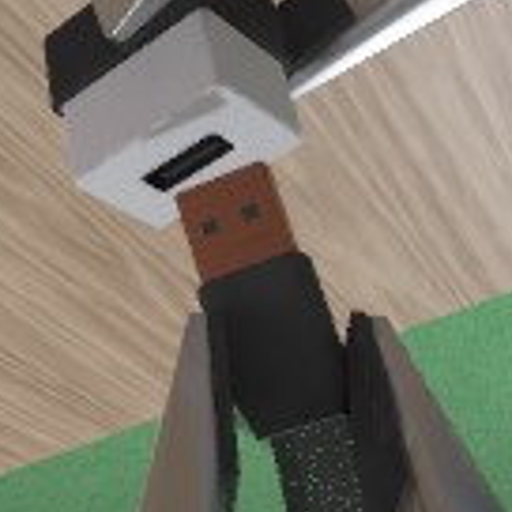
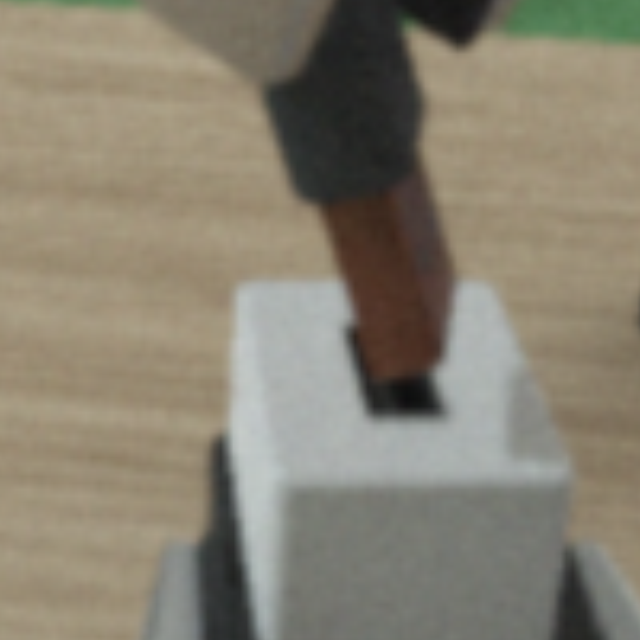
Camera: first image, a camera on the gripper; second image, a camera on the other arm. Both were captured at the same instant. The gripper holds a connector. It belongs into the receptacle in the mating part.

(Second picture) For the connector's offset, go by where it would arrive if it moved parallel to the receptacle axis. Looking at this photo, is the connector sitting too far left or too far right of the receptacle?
It's sitting too far right.
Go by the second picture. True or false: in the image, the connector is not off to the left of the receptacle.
True
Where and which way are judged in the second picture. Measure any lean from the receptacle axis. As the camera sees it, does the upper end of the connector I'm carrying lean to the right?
No
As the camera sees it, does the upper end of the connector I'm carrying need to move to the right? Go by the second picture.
Yes
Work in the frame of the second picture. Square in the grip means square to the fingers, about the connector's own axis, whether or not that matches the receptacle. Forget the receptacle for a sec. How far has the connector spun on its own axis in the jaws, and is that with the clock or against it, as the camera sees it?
25.1 degrees against the clock
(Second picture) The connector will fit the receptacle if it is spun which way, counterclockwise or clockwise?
counterclockwise
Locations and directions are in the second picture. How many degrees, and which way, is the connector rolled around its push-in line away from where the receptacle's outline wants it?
14.4° clockwise.
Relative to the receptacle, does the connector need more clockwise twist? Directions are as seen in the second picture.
No.
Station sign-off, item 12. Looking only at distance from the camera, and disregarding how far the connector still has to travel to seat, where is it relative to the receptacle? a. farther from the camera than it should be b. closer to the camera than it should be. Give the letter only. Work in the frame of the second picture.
b
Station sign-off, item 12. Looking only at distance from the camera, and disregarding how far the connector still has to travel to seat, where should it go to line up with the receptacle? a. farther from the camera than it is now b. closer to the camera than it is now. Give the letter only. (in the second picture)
a
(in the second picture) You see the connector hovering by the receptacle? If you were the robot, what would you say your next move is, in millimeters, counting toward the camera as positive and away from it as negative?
-4.4 mm
